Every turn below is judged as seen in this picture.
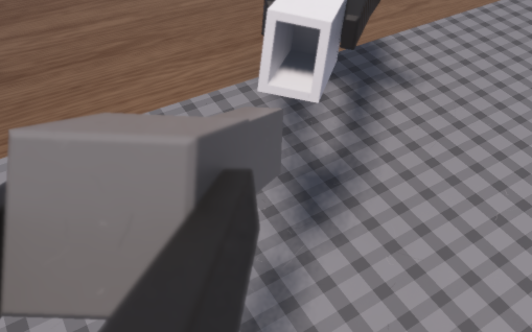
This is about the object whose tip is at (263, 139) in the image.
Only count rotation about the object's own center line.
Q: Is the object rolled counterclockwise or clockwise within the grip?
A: Clockwise
